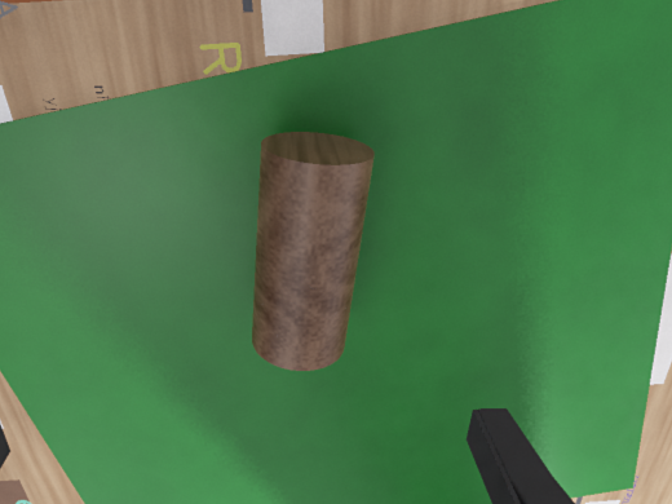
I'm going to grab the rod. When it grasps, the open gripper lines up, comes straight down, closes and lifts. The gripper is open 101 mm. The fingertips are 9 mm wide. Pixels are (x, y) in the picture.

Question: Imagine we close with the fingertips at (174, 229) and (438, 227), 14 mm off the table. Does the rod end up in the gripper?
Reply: Yes
